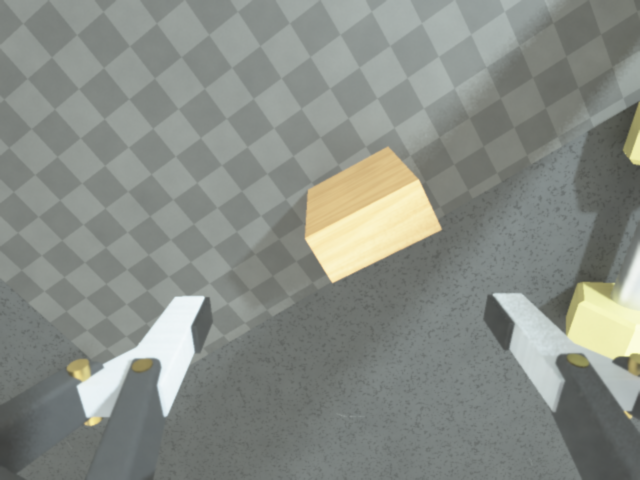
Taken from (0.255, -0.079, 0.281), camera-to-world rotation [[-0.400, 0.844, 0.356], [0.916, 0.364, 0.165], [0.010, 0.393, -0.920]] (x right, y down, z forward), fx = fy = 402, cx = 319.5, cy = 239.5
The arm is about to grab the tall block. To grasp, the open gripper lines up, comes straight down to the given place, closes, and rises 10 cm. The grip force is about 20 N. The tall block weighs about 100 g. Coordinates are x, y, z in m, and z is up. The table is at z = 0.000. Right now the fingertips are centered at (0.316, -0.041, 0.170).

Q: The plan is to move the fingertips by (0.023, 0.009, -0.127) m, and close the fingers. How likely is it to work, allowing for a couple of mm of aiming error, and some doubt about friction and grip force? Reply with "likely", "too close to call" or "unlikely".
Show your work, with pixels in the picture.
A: Open fingertips: (261, 233) and (400, 231)
Their height above the table: 0.042 m
Way in: clear.
The fingers overlap it by 0.048 m from their tips.
They meet a corner or a slope.
That's too steep for friction to hold.
Answer: unlikely
